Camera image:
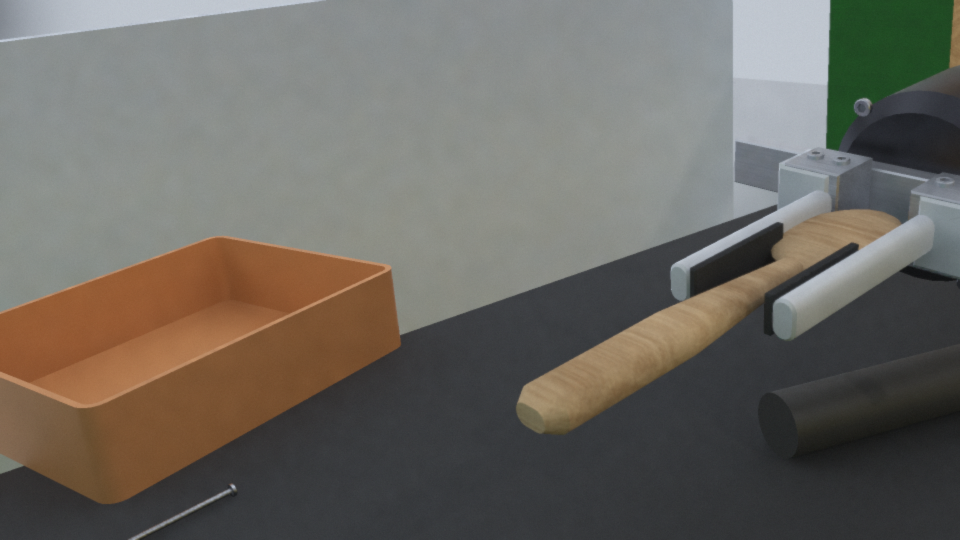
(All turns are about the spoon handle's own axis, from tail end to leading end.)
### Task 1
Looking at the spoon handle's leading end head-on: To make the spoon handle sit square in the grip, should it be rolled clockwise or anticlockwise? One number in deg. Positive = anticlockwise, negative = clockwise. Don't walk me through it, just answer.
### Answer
0.0
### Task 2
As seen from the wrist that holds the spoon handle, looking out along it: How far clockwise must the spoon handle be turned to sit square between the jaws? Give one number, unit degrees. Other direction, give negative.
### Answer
0.0
